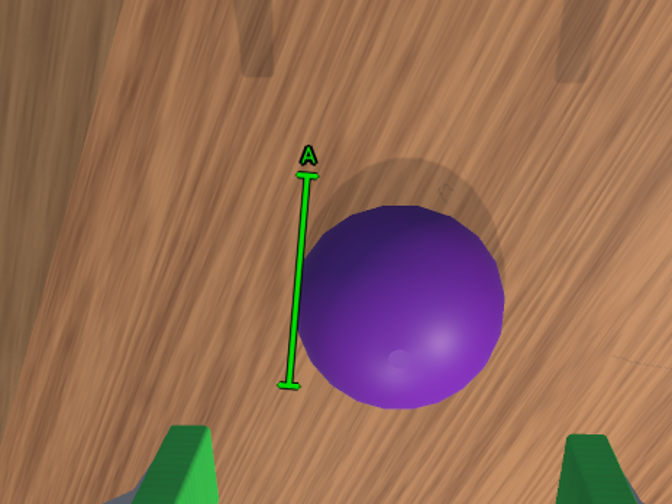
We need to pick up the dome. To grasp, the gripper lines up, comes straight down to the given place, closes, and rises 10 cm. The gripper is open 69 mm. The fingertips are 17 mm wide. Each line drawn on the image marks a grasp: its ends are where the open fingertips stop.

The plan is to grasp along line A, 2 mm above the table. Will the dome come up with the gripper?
No
